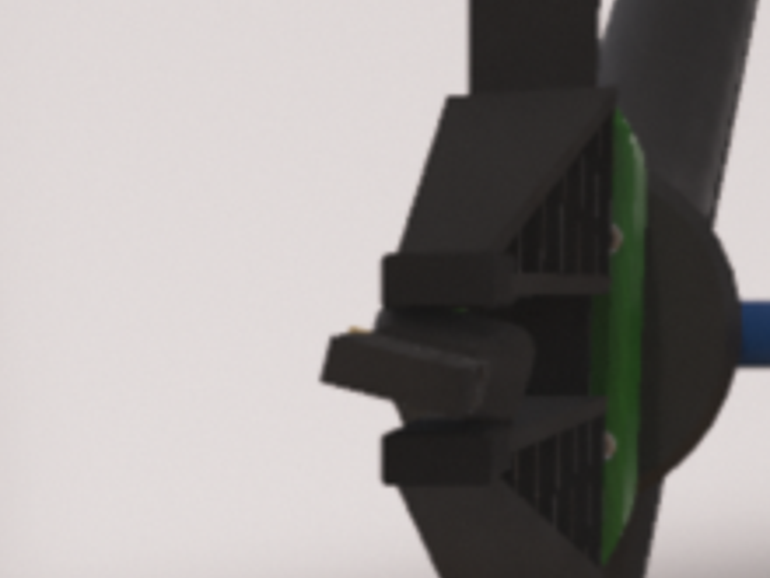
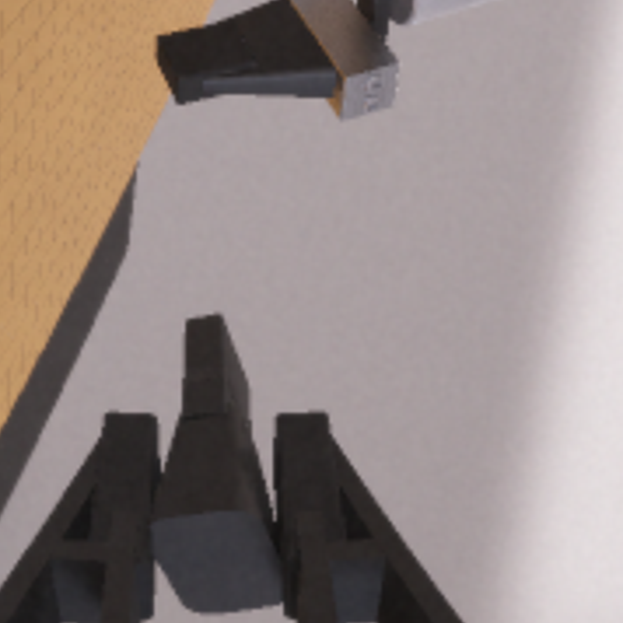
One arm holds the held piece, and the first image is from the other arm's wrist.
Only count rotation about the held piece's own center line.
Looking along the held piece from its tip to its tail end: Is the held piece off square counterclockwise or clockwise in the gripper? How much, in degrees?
Clockwise, 14.9°
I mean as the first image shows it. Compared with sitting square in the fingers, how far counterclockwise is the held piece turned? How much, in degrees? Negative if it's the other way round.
-14.9
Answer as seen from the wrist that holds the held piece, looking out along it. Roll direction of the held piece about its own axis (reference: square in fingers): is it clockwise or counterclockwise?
Counterclockwise
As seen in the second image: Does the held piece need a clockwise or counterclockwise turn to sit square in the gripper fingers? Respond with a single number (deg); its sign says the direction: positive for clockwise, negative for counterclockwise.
+14.9
